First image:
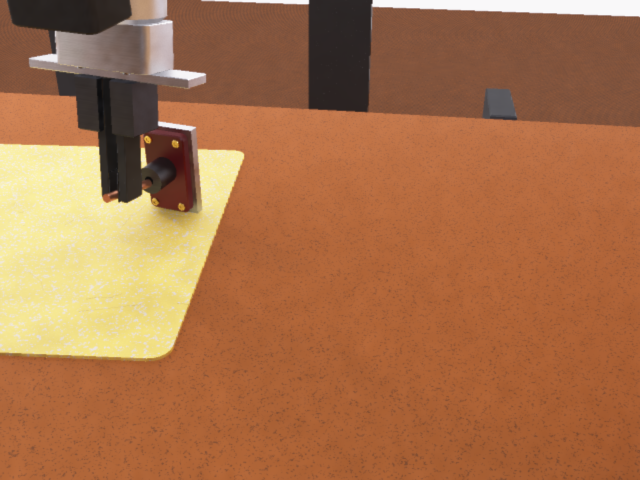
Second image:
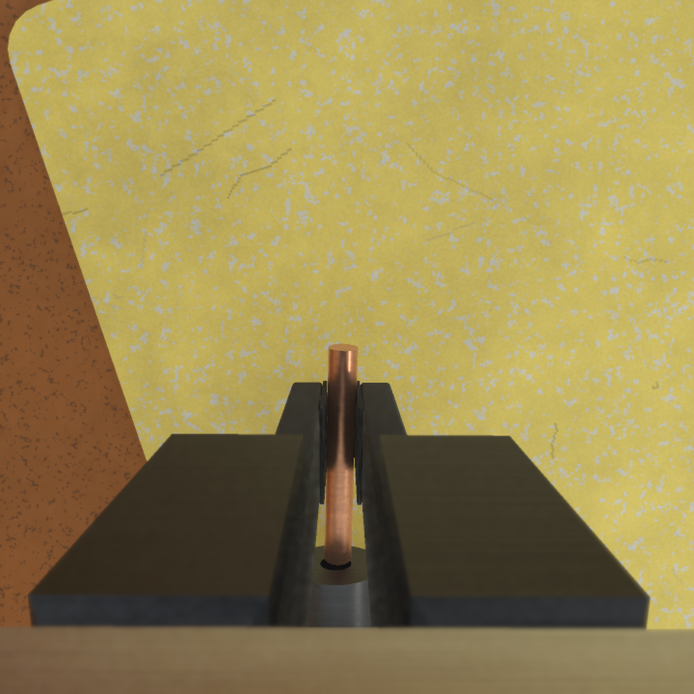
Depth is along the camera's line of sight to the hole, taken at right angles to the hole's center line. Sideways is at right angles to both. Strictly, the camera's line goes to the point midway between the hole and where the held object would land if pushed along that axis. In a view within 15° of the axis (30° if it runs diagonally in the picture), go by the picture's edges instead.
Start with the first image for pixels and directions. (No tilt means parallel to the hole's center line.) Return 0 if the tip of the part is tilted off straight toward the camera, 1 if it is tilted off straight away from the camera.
1
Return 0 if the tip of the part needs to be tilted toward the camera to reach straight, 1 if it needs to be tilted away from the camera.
0
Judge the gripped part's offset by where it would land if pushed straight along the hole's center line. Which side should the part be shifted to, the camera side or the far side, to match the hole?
The camera side, 1 mm.
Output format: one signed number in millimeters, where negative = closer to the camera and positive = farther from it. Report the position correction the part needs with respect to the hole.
-1
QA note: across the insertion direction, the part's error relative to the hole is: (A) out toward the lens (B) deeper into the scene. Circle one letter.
B
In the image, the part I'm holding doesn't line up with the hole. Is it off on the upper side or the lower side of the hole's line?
lower
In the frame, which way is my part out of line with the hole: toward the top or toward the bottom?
bottom
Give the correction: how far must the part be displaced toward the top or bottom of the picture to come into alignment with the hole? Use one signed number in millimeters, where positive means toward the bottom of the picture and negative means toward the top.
-1 mm
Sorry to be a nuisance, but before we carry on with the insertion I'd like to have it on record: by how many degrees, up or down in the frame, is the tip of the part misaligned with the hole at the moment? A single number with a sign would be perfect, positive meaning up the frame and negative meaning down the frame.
-9°
